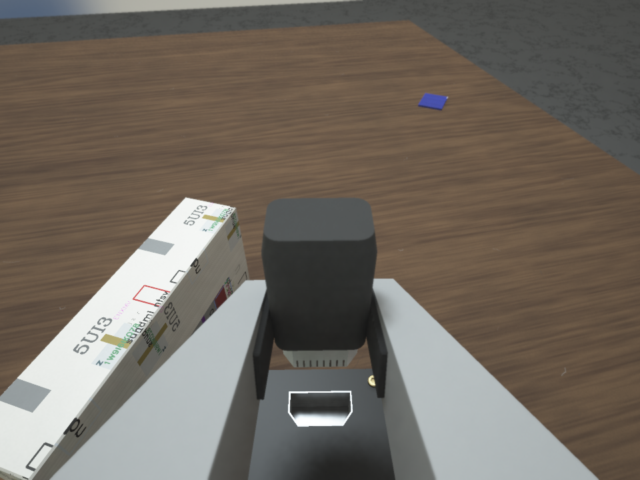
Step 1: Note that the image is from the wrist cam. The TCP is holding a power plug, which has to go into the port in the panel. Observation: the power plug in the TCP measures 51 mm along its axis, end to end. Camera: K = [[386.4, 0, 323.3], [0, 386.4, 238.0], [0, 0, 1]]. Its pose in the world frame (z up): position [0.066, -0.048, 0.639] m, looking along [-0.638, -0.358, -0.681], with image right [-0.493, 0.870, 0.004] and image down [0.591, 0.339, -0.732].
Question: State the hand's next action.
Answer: It's lined up and straight, so push it straight in.
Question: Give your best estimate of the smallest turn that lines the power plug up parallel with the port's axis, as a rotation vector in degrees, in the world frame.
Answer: [0, 0, 0]
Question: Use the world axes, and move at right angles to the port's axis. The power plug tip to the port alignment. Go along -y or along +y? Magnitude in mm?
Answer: 0.1 mm -y
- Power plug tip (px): x=320, y=350
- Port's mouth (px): x=320, y=408
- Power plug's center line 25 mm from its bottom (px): x=319, y=297
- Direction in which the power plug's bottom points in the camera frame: [0.00, 0.73, 0.68]
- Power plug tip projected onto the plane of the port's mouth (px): x=320, y=408
